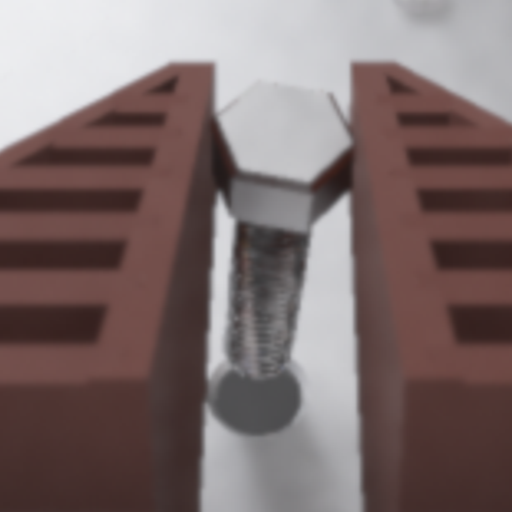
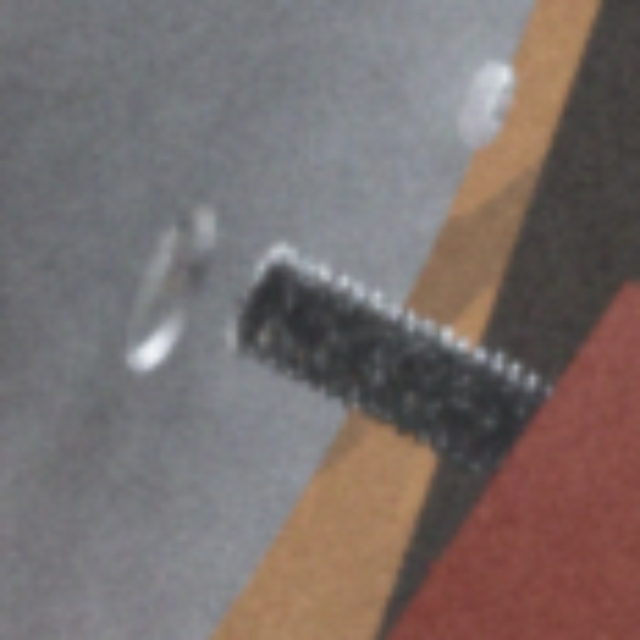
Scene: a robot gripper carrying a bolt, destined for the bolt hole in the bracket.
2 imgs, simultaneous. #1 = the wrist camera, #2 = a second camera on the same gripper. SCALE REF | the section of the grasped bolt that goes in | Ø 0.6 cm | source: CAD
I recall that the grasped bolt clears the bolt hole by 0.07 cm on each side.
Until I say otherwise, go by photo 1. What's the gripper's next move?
Swing the bolt's rear end 5° to the left and 3° away from the viewer, pivoting on its tip. Shift the bolt 2 mm toward the viewer. Then push it straight in.
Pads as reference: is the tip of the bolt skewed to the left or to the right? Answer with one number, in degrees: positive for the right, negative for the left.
-5
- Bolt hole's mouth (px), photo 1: [258, 392]
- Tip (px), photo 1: [257, 348]
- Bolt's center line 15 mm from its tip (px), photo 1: [271, 242]
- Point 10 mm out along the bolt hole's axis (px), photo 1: [256, 321]
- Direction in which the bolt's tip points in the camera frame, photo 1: [-0.08, 0.70, 0.71]
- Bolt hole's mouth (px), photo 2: [172, 288]
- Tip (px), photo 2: [257, 294]
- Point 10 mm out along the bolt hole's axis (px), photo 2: [361, 366]
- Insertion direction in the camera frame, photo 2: [-0.92, -0.38, 0.04]
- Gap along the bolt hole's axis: 4 mm
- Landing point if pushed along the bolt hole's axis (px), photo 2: [190, 267]
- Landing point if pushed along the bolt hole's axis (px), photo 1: [258, 372]
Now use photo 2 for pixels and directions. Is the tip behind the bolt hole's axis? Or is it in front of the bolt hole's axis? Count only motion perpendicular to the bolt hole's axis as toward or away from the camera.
Behind
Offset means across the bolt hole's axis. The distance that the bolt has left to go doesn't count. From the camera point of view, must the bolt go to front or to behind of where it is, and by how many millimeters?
To front, 1 mm
